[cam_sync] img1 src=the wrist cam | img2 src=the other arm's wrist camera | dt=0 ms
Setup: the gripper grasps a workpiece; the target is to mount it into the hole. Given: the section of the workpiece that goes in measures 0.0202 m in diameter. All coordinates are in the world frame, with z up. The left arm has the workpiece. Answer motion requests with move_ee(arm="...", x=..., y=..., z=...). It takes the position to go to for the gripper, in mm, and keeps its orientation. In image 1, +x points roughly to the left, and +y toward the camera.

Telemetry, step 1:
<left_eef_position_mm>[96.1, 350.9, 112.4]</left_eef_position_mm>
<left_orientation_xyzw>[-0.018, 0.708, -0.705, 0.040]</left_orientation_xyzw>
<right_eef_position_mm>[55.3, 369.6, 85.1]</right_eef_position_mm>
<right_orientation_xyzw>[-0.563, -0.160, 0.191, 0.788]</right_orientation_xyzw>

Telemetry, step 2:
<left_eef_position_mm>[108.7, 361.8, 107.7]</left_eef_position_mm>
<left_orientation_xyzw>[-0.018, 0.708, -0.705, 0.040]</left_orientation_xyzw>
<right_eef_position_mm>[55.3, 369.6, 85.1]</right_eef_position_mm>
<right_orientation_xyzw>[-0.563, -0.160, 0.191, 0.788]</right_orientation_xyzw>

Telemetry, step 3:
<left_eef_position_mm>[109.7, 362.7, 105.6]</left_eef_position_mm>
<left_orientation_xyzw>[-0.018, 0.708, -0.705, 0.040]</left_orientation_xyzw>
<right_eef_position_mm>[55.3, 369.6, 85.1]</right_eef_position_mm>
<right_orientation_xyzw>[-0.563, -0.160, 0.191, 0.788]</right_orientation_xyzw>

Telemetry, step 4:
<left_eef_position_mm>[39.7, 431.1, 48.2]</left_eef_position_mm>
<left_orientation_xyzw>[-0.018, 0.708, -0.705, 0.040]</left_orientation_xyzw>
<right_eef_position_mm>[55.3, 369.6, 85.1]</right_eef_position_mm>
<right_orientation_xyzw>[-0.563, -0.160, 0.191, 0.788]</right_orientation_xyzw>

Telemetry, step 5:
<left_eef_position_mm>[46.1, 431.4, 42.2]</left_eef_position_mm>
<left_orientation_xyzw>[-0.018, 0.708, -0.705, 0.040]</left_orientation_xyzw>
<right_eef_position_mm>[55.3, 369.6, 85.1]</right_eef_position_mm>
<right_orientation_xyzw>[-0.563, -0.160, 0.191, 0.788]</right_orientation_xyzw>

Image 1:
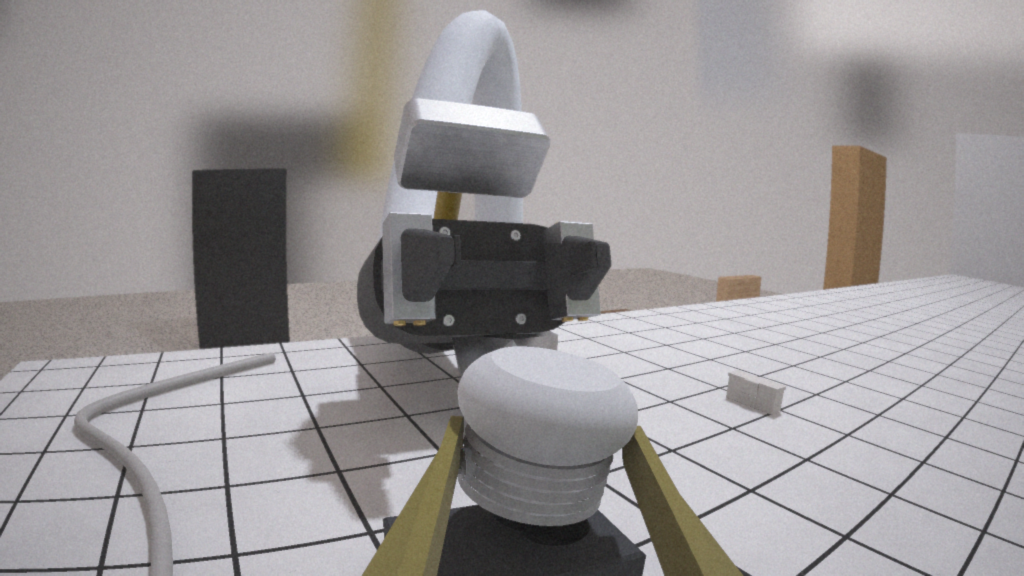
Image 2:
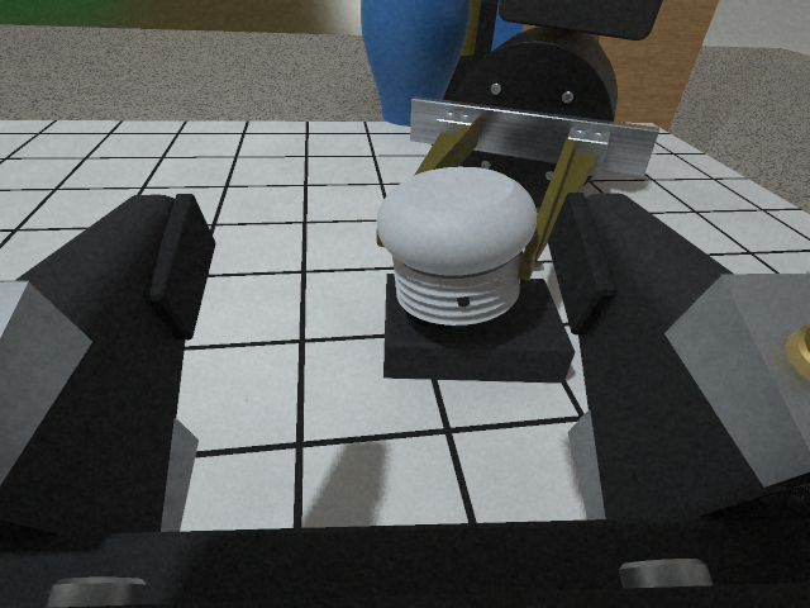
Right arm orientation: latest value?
[-0.563, -0.160, 0.191, 0.788]
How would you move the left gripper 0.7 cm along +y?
move_ee(arm="left", x=46.1, y=438.4, z=42.2)
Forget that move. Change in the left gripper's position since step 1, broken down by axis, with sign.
[-50.0, 80.5, -70.2]
